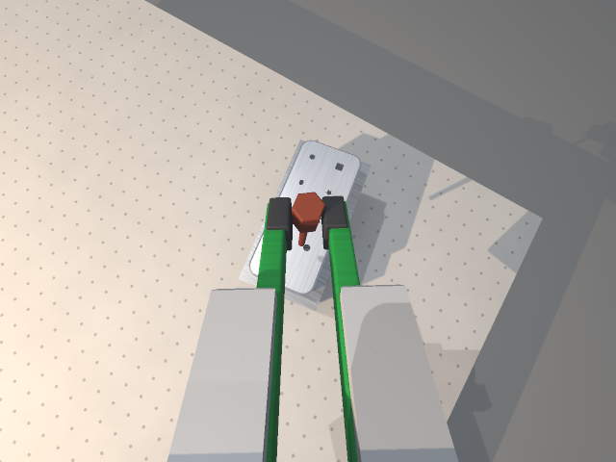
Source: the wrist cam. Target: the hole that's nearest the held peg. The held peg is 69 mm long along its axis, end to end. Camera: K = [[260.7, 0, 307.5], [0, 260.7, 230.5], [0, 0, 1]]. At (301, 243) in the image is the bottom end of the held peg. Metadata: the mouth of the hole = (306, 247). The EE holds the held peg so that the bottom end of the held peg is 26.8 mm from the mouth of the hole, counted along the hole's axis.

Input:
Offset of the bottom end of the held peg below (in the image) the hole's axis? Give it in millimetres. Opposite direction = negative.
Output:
0.9

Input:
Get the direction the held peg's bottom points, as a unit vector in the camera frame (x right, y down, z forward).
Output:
[-0.06, 0.24, 0.97]

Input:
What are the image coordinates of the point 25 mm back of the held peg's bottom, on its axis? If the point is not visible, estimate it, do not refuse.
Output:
(303, 233)

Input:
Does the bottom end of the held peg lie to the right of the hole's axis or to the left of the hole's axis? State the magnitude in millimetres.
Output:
2.9 mm left

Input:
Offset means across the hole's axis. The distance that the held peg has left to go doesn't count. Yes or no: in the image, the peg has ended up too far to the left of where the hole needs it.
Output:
Yes

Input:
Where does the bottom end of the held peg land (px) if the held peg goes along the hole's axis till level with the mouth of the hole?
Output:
(302, 249)

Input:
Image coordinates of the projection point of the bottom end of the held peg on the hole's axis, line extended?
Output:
(306, 241)

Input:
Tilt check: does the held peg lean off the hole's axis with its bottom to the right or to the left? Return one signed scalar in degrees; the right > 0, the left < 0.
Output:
-4

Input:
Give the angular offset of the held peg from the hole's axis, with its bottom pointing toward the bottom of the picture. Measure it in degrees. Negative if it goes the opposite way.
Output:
2

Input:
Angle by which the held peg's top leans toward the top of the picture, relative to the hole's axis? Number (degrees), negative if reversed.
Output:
2

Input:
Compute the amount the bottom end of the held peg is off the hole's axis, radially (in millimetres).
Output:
3.1
